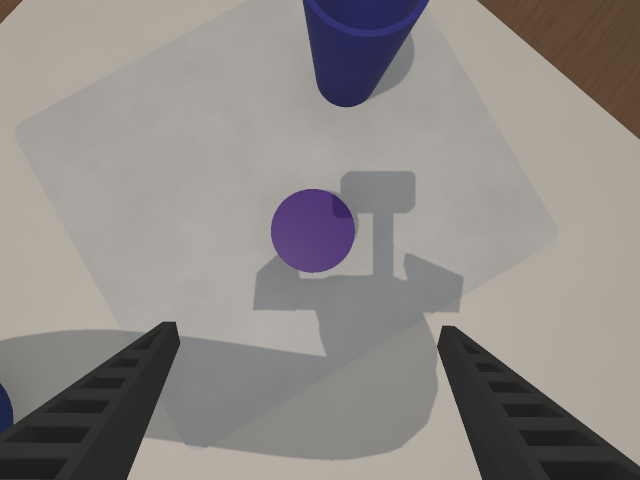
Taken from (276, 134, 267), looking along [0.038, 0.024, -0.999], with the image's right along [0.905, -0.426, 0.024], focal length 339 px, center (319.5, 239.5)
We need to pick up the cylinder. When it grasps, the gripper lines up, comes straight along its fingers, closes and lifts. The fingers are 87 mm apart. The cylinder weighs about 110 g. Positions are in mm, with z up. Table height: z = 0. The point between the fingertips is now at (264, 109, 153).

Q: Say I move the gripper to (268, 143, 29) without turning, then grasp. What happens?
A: It's held firmly, and lifts cleanly.

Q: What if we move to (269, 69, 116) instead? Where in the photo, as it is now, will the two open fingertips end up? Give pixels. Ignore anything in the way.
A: (259, 391) and (456, 393)
